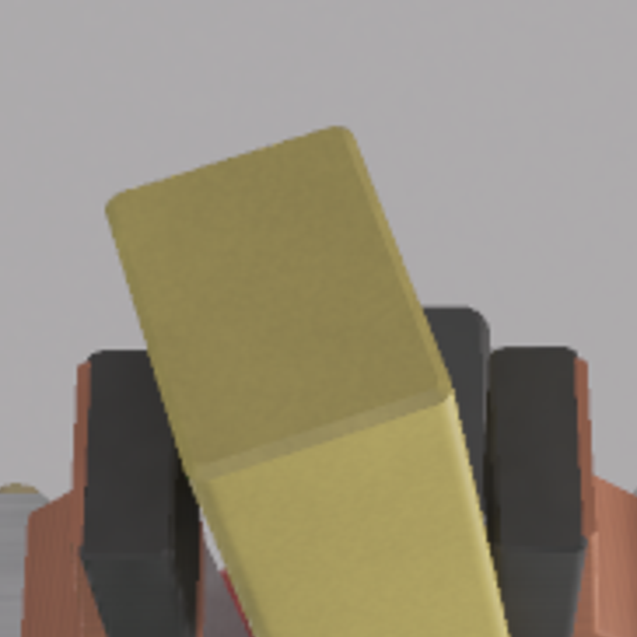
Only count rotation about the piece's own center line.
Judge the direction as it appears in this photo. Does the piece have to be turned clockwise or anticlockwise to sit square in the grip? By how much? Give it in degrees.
16 degrees clockwise
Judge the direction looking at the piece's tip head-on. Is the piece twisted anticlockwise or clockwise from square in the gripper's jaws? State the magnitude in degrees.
16 degrees anticlockwise
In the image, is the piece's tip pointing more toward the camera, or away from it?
toward
